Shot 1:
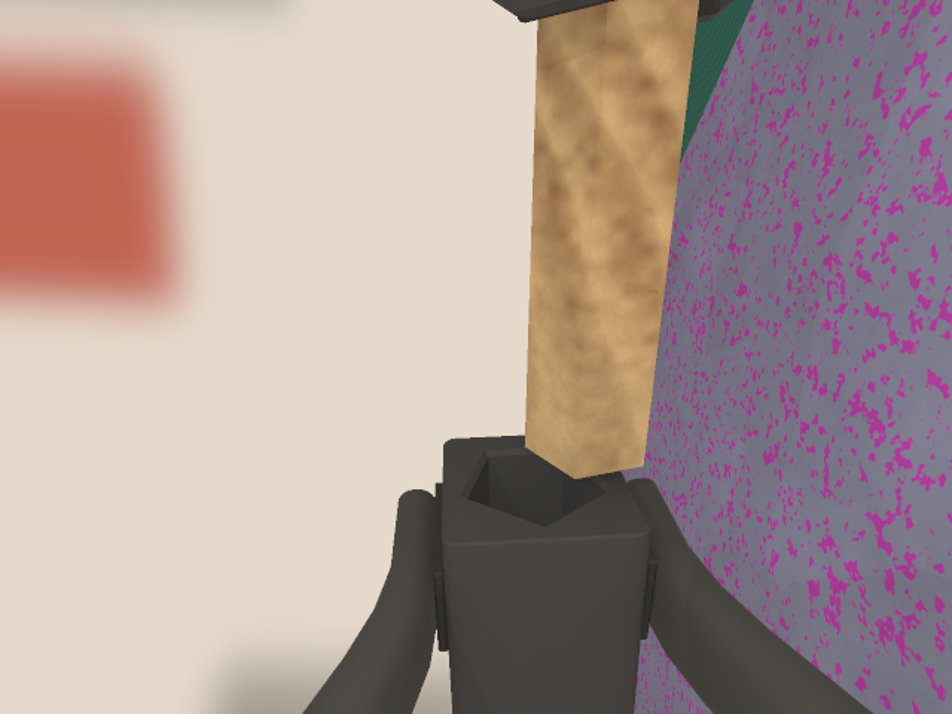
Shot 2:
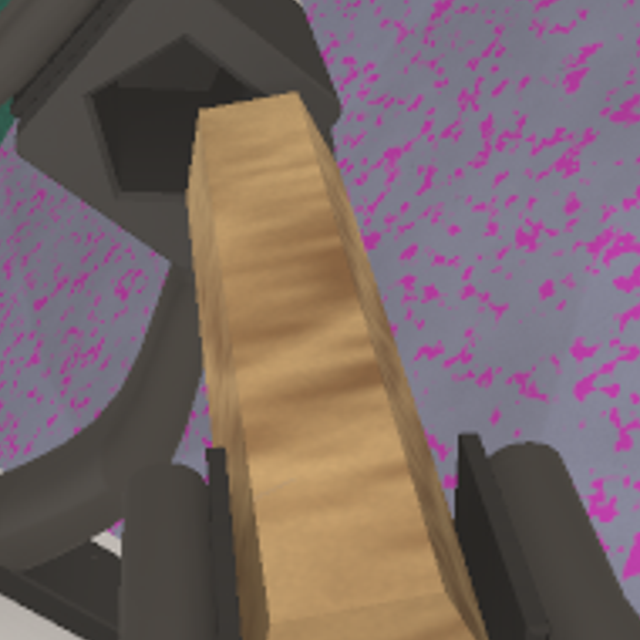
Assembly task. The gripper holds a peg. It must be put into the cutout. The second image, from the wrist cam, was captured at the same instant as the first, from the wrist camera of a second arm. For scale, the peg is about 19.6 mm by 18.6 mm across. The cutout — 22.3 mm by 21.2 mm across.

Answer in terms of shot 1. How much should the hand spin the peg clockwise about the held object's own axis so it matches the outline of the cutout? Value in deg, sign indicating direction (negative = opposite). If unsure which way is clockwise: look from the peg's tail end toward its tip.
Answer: -21
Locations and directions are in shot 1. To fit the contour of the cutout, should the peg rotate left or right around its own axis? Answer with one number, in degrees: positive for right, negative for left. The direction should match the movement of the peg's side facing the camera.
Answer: +21
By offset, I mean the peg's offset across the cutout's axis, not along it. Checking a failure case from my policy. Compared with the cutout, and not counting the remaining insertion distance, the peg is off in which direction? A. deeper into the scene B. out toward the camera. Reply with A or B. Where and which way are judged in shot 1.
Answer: A
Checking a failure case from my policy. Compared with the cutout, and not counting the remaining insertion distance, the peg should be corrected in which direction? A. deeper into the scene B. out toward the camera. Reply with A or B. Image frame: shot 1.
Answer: B
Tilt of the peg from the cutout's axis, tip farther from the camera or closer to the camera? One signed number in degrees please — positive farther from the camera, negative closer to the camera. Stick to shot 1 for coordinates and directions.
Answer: +1
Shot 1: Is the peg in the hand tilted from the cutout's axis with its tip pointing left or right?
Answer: Left
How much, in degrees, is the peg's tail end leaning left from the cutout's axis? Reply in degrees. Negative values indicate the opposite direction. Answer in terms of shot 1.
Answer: -2
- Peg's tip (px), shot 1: (585, 446)
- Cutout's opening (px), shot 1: (533, 478)
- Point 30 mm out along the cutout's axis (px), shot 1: (534, 302)
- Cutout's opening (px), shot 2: (179, 129)
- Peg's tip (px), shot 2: (258, 160)
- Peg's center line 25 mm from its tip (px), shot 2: (281, 267)
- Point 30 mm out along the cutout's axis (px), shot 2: (192, 246)
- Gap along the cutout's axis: 3.2 mm
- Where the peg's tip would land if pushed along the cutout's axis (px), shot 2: (256, 149)
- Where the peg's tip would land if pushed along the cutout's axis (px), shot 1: (584, 463)
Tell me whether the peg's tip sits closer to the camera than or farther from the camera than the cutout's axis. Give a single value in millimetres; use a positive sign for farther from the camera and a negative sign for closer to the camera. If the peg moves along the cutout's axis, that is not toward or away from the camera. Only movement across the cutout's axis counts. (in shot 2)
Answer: +4.5
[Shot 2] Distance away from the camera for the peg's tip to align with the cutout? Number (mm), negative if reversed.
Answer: -4.5
